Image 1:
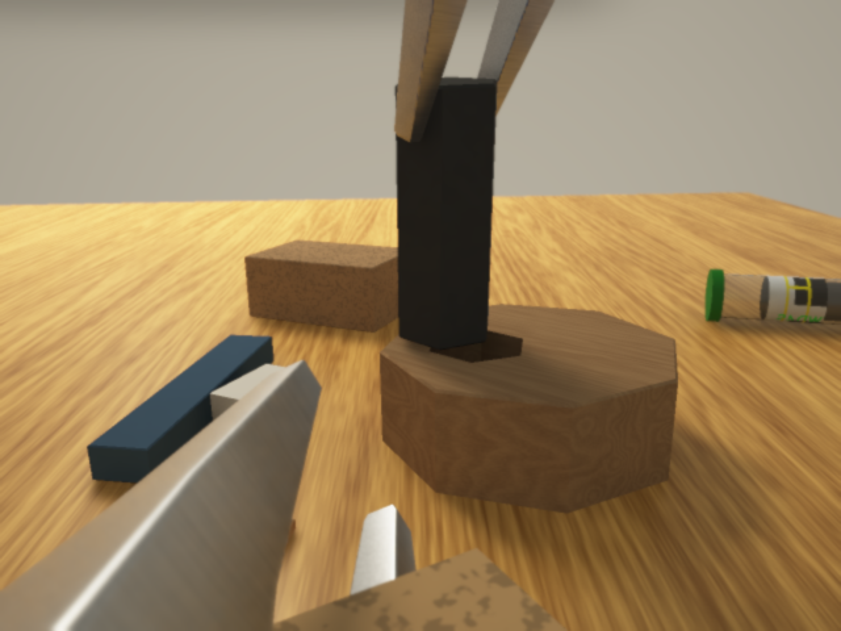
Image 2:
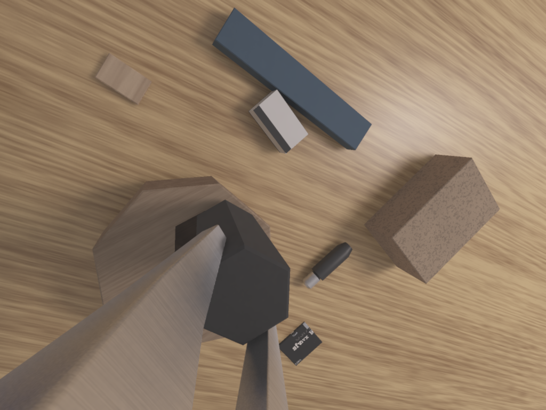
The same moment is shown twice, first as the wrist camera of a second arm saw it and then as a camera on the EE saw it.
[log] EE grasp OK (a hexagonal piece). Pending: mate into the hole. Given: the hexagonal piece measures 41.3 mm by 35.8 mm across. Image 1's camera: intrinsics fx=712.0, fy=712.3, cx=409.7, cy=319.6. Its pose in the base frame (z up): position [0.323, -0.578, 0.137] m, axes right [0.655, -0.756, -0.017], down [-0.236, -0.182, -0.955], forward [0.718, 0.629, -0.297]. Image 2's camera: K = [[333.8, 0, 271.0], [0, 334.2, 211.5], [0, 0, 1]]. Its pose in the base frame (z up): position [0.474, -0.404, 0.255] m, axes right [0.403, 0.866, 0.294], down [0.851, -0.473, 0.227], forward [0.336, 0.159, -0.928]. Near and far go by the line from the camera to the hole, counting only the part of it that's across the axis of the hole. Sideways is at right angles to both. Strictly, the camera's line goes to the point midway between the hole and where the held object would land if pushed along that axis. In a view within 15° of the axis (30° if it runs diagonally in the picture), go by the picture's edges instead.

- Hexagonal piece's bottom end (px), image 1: (444, 330)
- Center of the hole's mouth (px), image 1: (477, 344)
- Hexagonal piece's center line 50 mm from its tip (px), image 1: (446, 214)
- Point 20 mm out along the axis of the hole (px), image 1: (477, 297)
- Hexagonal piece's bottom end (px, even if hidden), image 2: (225, 230)
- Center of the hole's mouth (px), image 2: (203, 241)
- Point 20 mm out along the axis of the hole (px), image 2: (206, 251)
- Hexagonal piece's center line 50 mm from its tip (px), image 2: (231, 254)
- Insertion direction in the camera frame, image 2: [-0.29, -0.23, 0.93]
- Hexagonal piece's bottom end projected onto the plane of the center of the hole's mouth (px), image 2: (224, 228)
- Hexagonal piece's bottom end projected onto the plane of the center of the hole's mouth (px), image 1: (444, 337)
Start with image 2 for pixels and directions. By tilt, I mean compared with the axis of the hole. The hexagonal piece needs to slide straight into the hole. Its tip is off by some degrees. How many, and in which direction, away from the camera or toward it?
4 degrees, away from the camera.
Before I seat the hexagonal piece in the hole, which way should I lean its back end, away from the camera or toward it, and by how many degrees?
Away from the camera, by 4 degrees.
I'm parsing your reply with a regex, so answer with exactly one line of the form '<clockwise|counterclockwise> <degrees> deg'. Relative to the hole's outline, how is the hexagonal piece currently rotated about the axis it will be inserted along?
counterclockwise 3 deg
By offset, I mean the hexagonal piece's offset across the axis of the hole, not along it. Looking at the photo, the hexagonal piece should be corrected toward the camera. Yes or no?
No
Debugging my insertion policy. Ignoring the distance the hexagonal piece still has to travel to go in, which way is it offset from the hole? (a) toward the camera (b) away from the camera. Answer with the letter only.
a
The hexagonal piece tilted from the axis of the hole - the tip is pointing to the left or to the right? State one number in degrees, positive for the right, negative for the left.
+4
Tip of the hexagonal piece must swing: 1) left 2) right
1
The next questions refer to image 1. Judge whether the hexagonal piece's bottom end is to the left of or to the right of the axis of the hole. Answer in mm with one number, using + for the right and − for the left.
-13.4
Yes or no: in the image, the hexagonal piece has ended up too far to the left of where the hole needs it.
Yes
